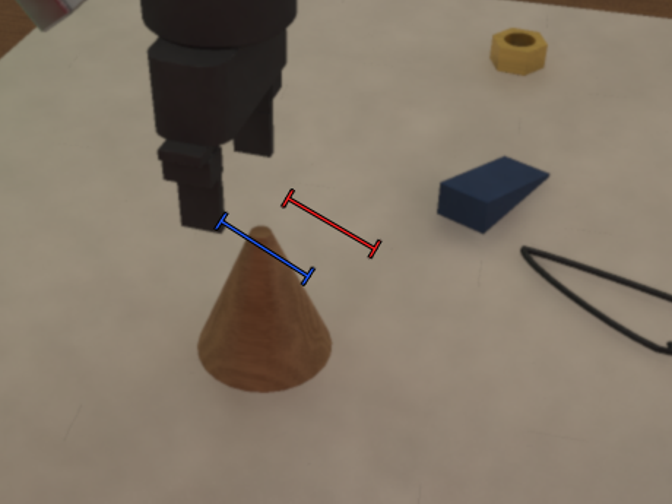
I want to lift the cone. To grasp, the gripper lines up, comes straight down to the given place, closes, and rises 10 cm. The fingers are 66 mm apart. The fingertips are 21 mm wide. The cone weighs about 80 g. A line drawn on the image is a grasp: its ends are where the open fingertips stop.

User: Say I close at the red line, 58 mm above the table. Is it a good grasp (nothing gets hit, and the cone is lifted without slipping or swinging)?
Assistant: No.
